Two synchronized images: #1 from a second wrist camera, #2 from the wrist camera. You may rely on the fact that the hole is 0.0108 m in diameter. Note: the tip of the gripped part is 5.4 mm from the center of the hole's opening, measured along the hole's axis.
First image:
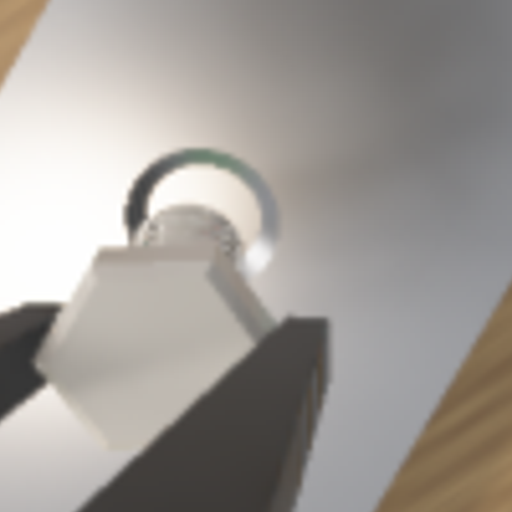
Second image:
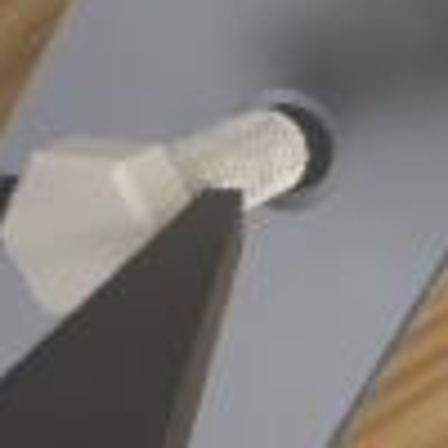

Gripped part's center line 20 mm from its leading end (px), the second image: (165, 198)
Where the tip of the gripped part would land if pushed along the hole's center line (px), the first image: (201, 235)
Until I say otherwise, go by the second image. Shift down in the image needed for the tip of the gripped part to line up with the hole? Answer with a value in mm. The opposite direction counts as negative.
1.6
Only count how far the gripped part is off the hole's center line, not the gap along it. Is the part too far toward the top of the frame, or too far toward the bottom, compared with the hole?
Too far toward the top
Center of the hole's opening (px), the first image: (202, 220)
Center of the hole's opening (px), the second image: (285, 150)
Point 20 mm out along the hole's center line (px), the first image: (152, 274)
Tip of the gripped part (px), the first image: (189, 249)
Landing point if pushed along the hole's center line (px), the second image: (285, 137)
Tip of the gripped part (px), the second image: (268, 150)
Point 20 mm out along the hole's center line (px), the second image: (214, 200)
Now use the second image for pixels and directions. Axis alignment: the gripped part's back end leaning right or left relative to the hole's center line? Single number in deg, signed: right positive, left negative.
-8.2
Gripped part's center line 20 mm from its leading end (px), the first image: (171, 308)
